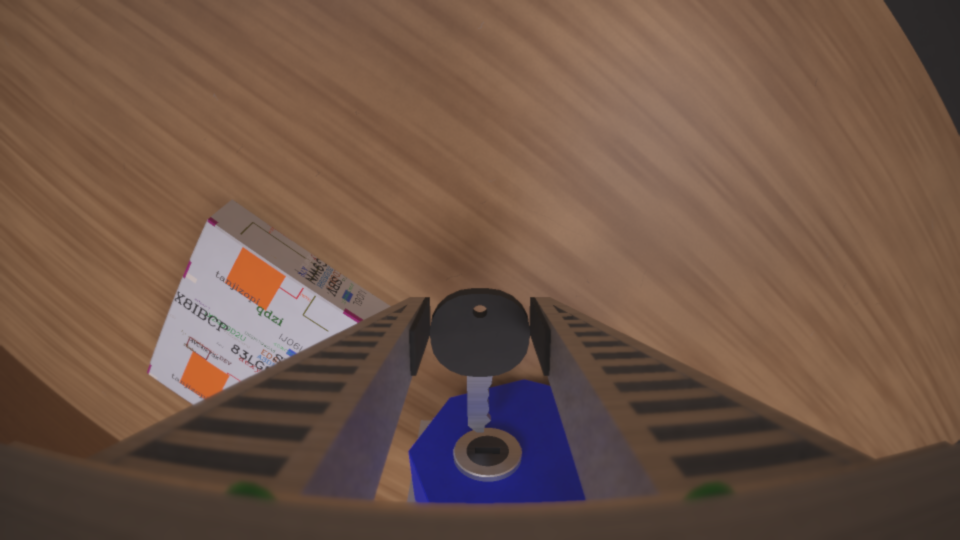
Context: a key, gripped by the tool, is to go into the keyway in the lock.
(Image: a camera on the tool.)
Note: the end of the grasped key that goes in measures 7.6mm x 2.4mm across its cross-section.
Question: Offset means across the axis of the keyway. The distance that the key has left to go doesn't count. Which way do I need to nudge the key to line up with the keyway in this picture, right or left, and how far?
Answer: Right, 2 mm

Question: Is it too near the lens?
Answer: No

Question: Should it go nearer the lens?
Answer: Yes
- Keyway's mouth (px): (487, 450)
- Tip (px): (480, 429)
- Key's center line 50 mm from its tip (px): (479, 292)
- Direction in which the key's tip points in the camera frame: [0.00, 0.90, 0.44]
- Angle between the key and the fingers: 72 deg
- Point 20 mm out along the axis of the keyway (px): (488, 404)

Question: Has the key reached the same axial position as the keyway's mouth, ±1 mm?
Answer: No
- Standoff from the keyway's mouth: 5 mm
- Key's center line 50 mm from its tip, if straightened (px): (480, 294)
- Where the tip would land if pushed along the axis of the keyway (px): (480, 441)
